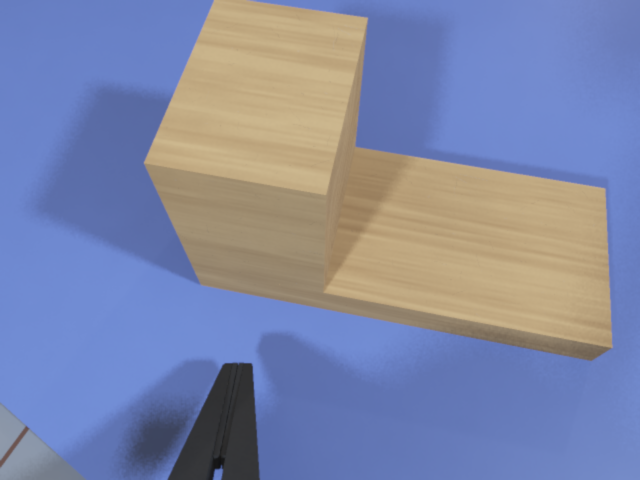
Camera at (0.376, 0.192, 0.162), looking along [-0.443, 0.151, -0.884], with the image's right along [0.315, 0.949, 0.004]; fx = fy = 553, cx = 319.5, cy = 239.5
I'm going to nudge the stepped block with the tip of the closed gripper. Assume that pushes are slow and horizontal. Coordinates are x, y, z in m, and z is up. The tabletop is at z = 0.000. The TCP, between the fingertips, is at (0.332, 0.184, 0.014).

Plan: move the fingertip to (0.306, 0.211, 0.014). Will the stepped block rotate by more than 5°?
No

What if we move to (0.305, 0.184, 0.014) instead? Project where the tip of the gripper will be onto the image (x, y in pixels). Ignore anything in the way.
(215, 281)

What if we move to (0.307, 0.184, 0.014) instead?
(217, 287)
